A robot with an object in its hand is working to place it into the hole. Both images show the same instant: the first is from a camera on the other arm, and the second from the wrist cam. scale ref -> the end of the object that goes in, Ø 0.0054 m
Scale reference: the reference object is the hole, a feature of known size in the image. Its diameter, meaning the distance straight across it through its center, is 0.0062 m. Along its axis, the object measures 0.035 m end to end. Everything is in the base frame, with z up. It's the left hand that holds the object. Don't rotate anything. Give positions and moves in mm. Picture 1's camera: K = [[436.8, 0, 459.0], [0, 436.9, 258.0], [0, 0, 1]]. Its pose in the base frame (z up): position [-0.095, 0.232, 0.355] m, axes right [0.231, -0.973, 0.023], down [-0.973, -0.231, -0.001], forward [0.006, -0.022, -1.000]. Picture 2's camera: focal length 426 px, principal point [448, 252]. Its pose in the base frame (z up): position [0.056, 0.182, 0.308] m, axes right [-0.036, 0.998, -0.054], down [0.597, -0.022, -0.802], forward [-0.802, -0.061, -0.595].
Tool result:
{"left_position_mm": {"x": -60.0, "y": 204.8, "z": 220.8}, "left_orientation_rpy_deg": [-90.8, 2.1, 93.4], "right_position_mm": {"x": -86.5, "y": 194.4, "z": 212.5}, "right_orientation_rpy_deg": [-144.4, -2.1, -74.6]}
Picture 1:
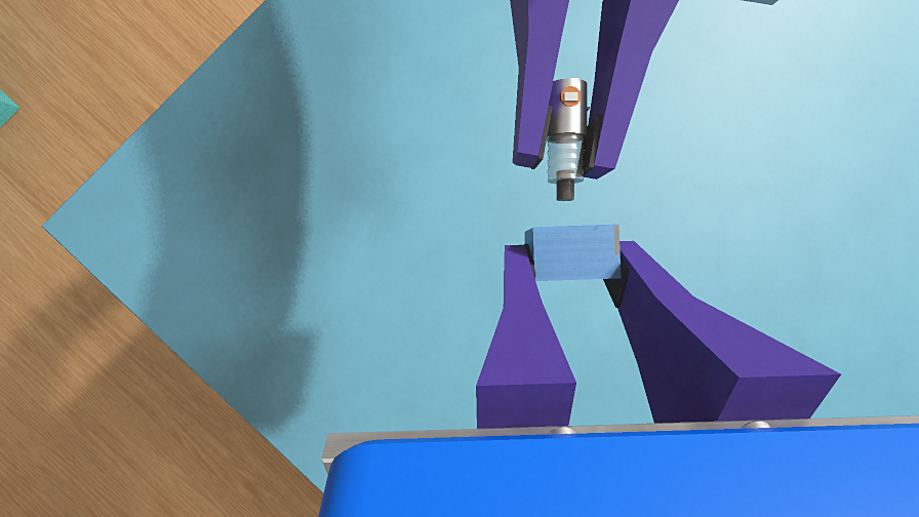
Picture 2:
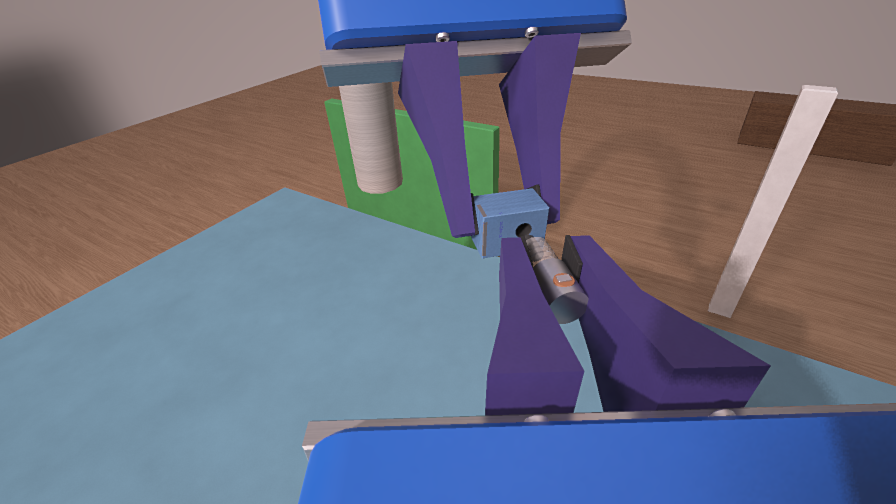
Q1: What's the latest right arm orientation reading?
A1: [-144.4, -2.1, -74.6]
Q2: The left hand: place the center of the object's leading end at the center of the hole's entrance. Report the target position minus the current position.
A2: {"x": -8.7, "y": -0.4, "z": -1.4}
